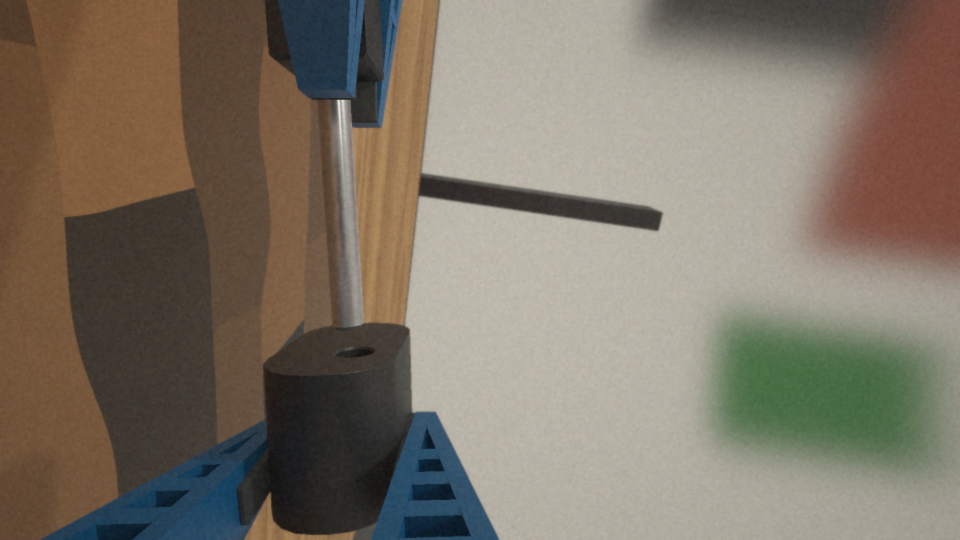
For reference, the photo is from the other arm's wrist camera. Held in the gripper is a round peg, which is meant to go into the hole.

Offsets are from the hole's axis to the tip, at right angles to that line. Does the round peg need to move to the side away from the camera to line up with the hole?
Yes
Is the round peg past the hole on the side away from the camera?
No
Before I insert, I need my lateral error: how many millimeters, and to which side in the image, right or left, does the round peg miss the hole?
1 mm, left
